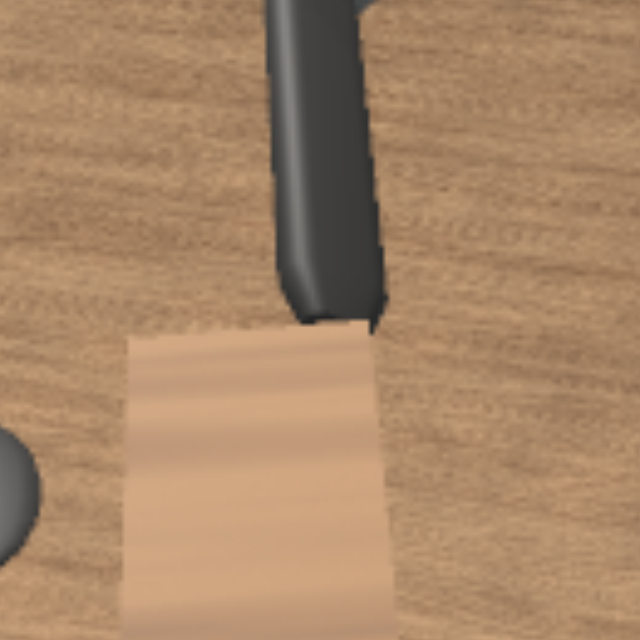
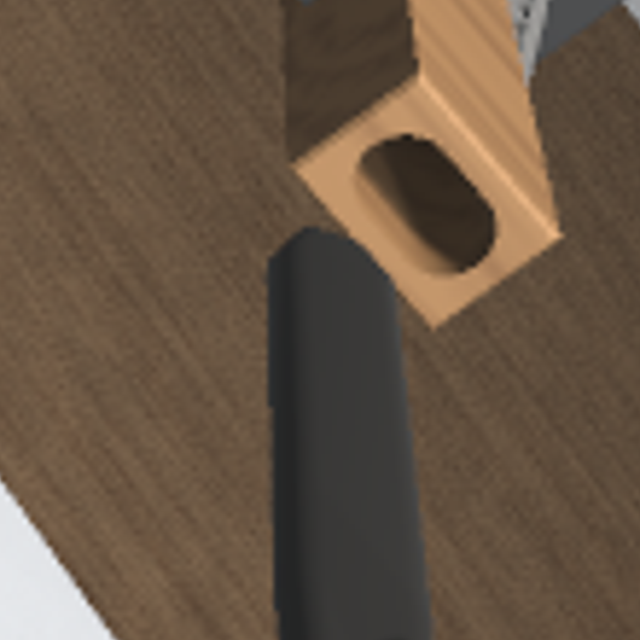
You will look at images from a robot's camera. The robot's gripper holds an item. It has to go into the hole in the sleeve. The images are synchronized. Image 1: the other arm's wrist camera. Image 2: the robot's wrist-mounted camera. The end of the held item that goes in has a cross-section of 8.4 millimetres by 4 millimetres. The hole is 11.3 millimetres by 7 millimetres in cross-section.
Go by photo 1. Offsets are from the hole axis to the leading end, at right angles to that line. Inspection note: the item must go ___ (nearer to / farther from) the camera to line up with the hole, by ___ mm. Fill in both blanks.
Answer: Nearer to, 4.0 mm
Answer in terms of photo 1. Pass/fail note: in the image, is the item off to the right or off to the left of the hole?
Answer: Off to the right
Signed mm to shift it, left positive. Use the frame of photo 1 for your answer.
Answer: 5.7 mm
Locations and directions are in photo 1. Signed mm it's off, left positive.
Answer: -5.7 mm
